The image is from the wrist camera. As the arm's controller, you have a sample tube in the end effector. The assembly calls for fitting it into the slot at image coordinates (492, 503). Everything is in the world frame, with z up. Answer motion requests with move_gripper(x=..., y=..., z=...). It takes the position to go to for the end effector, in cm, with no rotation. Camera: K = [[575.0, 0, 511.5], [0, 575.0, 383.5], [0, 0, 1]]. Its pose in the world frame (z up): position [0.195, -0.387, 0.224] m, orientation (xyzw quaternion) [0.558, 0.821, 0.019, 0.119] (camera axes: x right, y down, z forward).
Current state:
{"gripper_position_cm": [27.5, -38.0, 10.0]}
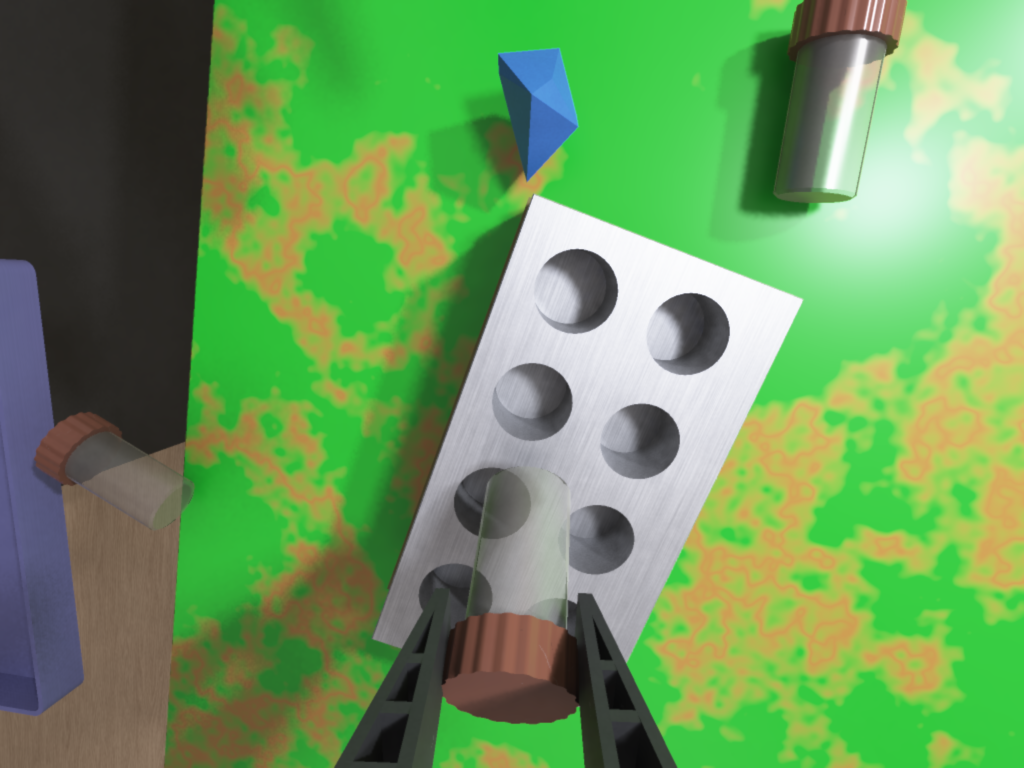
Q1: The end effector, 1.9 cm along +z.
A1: move_gripper(x=27.5, y=-38.0, z=11.9)
